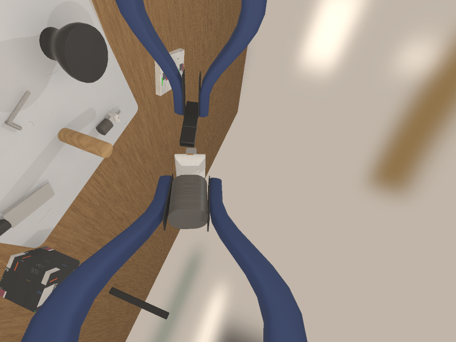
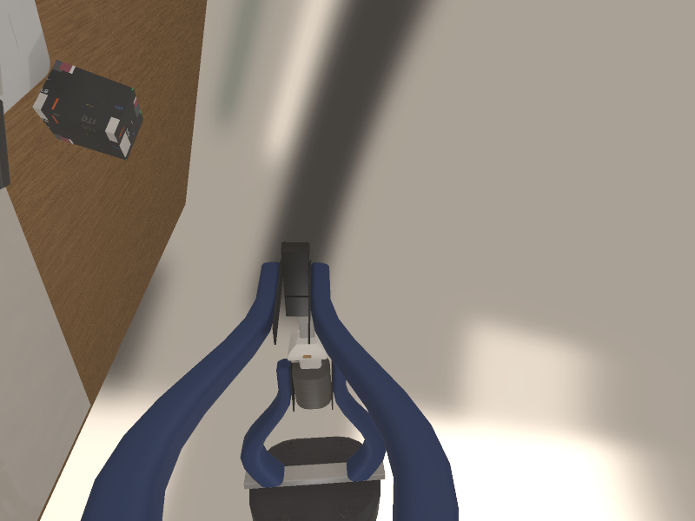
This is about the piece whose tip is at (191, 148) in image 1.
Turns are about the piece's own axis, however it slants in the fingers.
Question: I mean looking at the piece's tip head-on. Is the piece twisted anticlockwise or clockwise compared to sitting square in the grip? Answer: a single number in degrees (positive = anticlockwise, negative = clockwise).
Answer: -2
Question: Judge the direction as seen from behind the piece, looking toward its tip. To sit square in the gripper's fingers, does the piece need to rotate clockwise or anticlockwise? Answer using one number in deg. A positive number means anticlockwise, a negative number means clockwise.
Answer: -2
